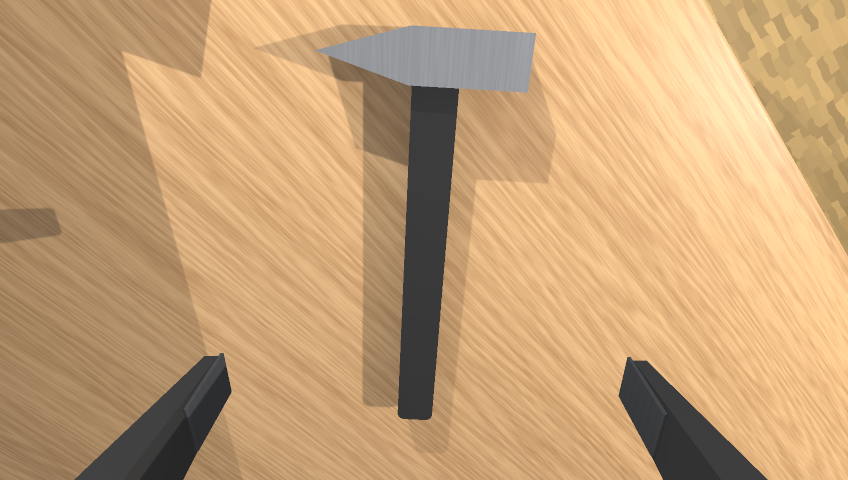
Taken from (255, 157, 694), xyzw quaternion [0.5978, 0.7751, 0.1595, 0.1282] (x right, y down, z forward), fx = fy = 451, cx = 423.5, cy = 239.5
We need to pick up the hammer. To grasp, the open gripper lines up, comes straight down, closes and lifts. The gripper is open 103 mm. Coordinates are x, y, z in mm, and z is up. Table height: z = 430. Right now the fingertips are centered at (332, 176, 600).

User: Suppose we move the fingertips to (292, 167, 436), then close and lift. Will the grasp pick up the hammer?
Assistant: Yes.

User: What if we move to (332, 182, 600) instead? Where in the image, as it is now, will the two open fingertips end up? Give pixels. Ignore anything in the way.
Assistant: (252, 377) and (645, 381)

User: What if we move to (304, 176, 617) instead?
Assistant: (205, 322) and (715, 327)

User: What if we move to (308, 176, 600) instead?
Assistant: (236, 297) and (664, 301)

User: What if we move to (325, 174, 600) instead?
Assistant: (220, 350) and (624, 354)
